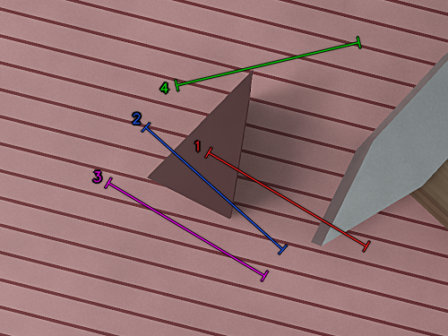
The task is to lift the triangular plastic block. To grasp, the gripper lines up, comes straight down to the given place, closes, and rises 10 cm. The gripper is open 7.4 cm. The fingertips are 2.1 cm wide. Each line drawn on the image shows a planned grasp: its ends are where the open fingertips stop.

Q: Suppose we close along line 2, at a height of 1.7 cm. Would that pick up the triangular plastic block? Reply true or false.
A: true
